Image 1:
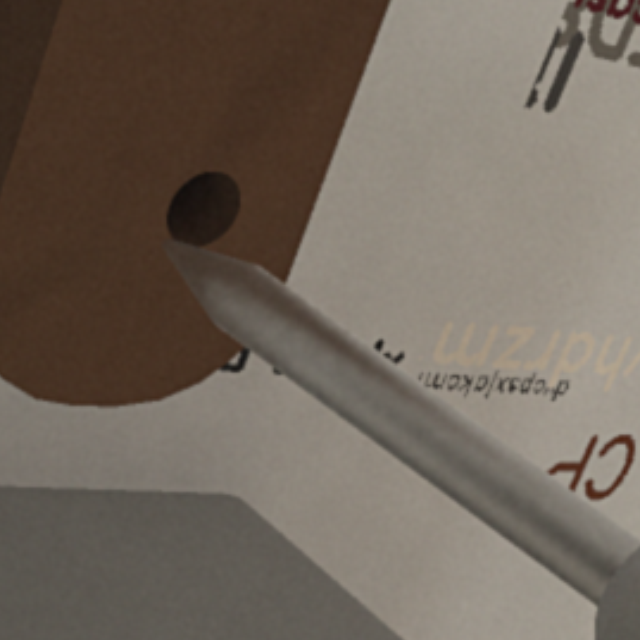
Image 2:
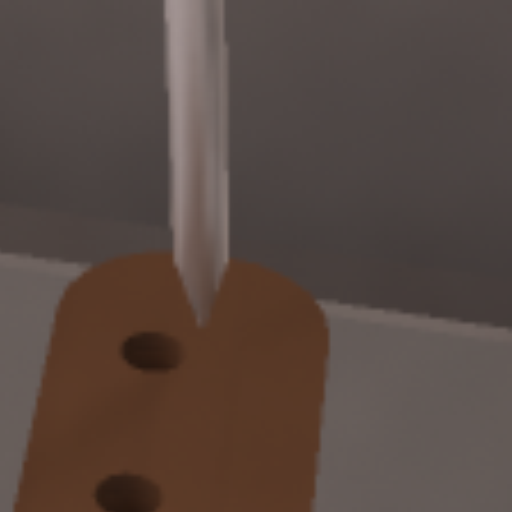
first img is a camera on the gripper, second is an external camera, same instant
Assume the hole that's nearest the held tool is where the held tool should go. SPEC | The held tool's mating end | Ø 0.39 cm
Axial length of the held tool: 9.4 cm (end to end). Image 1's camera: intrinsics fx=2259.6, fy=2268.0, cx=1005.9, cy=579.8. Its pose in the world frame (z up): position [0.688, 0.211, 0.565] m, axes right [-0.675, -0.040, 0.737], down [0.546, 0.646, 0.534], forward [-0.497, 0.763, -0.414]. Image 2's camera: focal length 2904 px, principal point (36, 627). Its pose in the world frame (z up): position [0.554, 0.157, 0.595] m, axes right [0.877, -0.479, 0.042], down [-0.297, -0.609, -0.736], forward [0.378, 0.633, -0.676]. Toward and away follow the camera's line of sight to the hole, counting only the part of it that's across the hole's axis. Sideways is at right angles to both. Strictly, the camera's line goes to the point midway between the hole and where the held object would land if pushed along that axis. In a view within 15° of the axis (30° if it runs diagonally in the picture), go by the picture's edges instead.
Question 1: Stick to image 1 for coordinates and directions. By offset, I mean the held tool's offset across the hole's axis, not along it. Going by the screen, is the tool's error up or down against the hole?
The error is down on the screen.

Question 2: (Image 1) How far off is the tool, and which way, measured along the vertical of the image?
2.7 mm toward the bottom

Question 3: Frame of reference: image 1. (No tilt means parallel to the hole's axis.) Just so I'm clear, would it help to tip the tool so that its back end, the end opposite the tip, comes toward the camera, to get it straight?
Yes

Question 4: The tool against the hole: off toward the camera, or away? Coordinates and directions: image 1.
toward the camera

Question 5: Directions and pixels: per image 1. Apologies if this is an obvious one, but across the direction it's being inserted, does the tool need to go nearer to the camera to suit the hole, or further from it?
further
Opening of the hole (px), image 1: (204, 209)
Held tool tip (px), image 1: (166, 243)
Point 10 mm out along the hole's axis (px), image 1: (315, 297)
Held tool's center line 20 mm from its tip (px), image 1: (428, 434)
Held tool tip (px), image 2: (202, 324)
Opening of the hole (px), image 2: (153, 351)
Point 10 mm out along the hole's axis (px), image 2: (163, 234)
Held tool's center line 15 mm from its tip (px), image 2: (198, 141)
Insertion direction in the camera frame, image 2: [-0.04, 0.74, 0.68]
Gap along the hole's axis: 1.9 mm
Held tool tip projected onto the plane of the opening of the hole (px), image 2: (200, 345)
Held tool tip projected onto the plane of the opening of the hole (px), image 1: (146, 227)

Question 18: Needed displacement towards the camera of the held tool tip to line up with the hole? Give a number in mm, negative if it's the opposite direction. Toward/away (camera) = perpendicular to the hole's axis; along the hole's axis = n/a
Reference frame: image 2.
1.2

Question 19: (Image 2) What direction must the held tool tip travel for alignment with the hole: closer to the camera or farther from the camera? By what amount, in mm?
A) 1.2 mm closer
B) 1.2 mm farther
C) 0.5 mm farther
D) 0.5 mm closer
A

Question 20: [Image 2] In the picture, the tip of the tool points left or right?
right

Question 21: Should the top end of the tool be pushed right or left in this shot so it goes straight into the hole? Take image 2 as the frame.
Right.
